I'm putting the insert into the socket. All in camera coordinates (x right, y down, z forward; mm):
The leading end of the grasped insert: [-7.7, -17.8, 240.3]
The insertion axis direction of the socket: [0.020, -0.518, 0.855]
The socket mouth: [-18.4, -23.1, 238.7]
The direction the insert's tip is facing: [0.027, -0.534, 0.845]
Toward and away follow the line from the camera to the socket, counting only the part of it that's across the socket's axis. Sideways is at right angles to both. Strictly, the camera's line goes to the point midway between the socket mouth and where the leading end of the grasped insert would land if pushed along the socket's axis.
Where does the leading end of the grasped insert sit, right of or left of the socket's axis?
right

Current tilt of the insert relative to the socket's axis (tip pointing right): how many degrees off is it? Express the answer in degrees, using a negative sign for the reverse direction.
0

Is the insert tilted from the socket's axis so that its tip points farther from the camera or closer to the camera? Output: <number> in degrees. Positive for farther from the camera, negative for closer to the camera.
-1

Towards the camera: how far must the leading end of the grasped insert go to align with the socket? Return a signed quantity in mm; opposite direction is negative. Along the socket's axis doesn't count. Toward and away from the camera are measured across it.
3.5
